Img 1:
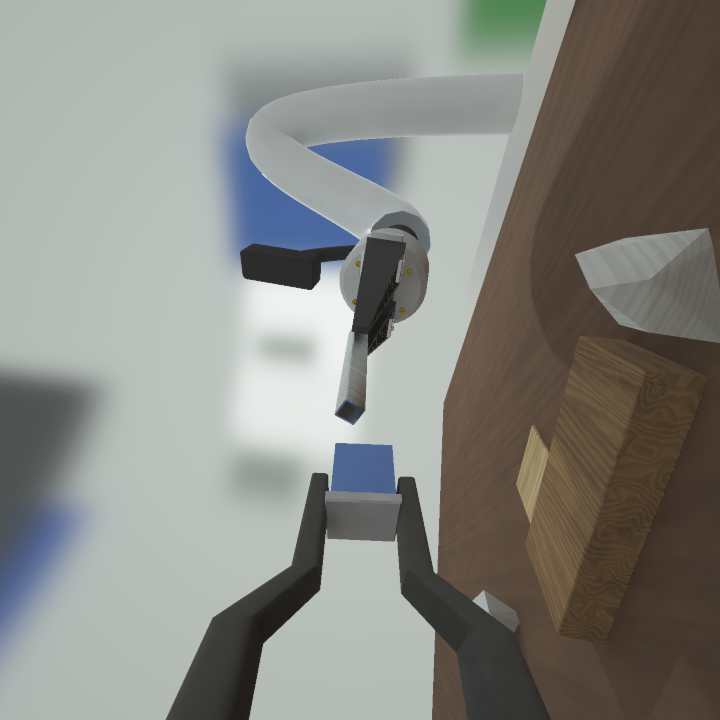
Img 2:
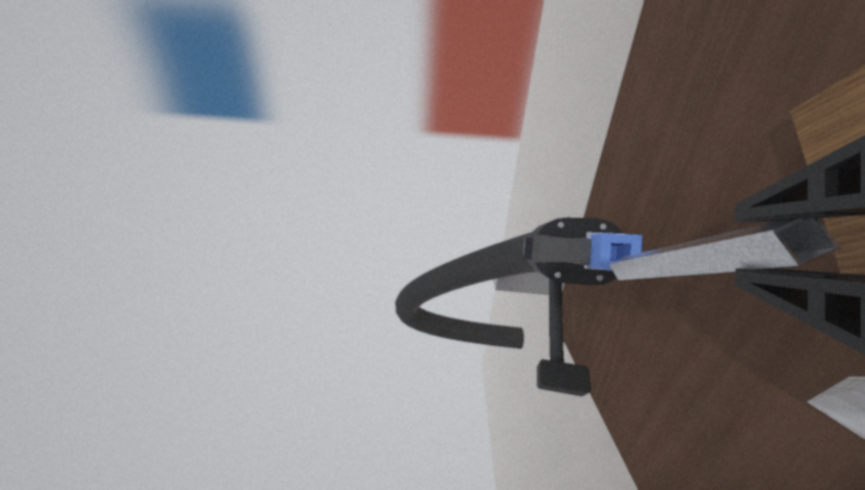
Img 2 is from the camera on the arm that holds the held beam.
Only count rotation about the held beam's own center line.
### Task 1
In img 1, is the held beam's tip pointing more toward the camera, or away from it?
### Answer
Toward
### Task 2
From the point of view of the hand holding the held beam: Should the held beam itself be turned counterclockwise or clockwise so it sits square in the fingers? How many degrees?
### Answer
27 deg clockwise
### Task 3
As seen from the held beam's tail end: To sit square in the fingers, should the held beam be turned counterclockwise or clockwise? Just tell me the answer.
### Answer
Clockwise
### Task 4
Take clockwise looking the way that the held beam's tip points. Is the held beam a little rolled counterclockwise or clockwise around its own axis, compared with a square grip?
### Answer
Counterclockwise
